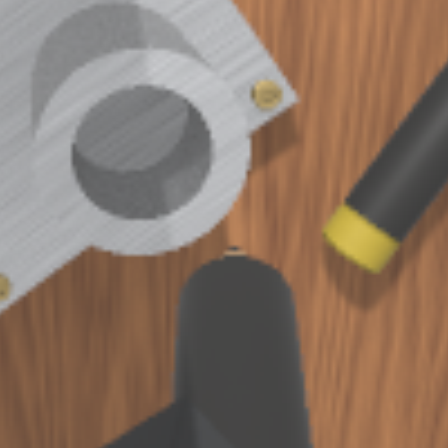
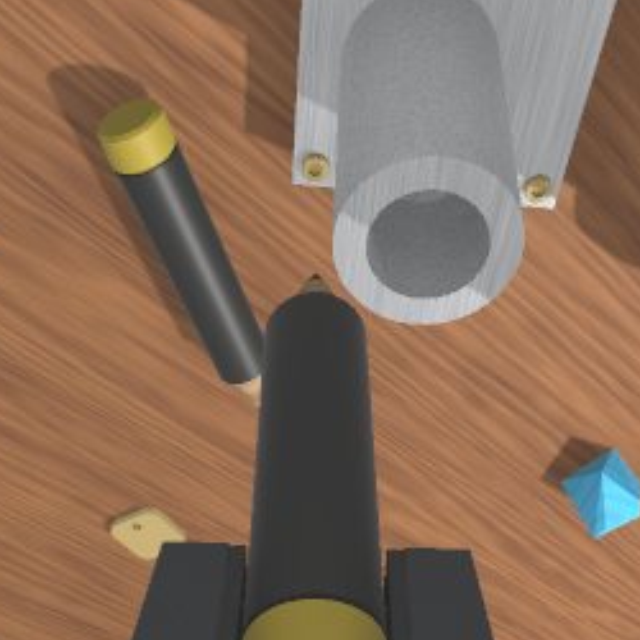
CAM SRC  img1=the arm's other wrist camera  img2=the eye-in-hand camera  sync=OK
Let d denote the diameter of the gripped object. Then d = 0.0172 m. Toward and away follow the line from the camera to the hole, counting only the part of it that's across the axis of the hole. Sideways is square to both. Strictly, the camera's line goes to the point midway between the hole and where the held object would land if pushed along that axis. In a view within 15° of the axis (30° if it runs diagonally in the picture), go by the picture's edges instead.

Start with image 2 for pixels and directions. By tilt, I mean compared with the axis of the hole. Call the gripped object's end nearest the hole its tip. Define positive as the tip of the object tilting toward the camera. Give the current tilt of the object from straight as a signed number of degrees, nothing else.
-9.5
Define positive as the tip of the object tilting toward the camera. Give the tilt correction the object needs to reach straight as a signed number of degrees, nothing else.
9.5
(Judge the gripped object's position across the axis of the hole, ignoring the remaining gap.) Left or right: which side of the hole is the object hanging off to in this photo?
left
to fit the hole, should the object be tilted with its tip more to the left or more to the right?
right
